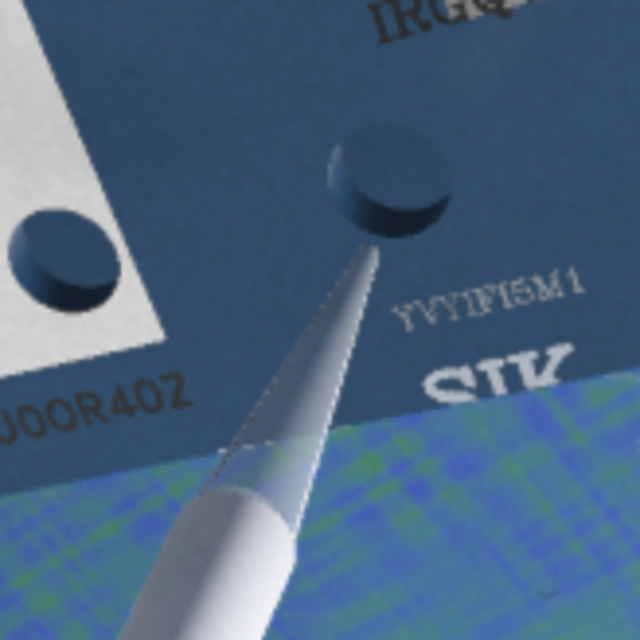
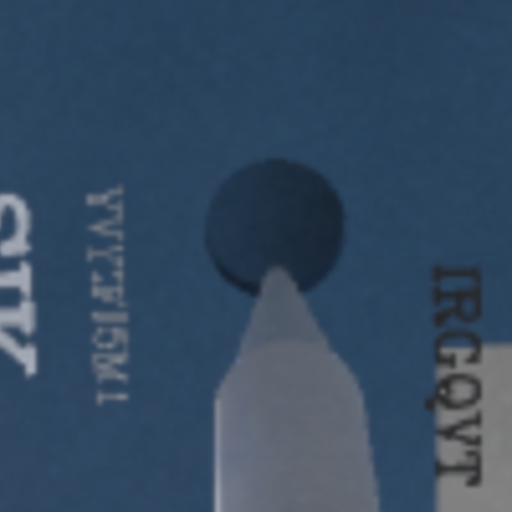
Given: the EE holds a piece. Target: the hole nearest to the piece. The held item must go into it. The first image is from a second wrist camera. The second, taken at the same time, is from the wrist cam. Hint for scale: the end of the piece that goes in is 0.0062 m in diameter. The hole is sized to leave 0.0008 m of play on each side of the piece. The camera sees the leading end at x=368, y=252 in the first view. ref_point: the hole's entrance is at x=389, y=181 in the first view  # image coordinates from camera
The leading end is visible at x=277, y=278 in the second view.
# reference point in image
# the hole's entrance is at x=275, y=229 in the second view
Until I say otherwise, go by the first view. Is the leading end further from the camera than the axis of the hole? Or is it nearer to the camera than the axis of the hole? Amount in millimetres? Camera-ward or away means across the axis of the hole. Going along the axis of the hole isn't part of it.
0.5 mm nearer
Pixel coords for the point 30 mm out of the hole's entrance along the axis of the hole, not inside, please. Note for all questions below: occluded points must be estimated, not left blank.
x=253, y=471
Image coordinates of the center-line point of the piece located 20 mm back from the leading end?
x=277, y=450
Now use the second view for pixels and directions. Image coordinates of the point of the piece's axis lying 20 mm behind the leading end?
x=285, y=369
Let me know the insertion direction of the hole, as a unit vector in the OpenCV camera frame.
[0.02, -0.36, 0.93]
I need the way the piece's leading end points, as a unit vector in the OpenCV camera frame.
[0.02, -0.36, 0.93]
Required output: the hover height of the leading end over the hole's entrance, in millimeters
8.2
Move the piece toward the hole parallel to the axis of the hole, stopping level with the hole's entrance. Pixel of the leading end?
x=274, y=246
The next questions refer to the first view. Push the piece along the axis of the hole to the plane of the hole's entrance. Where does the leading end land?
x=403, y=178
